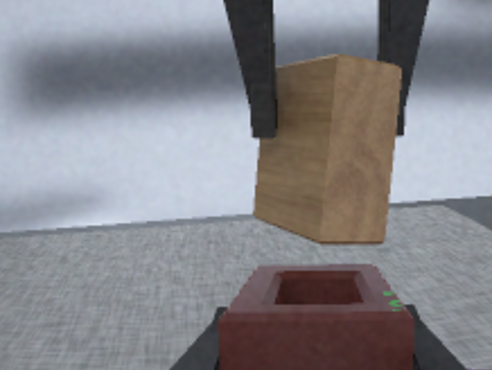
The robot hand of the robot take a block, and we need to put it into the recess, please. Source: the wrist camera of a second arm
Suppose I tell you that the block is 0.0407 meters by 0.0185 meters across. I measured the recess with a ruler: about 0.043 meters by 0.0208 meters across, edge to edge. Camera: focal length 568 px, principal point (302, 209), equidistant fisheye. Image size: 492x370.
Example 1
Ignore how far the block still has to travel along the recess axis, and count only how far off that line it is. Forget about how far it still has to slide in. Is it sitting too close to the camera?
No
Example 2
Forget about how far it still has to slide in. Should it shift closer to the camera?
Yes
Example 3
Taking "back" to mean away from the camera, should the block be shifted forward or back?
forward
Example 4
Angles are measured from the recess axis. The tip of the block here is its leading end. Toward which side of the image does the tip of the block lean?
Left
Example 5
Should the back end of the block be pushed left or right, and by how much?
Left, 6.4°
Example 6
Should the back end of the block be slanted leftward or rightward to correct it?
It should be slanted leftward.
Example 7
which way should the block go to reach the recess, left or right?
right
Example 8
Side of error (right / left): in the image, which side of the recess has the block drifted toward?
Left
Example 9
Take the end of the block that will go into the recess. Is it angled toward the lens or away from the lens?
Away from the lens
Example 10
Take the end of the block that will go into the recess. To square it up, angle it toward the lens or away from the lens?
Toward the lens
